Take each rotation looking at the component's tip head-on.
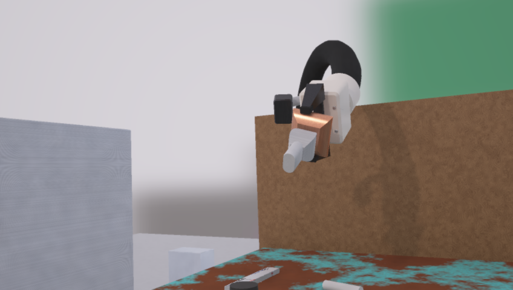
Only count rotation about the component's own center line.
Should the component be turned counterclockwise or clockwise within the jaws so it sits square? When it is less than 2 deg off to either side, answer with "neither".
counterclockwise
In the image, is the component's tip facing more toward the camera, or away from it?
toward
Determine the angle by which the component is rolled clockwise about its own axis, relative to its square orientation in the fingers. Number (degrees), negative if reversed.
12
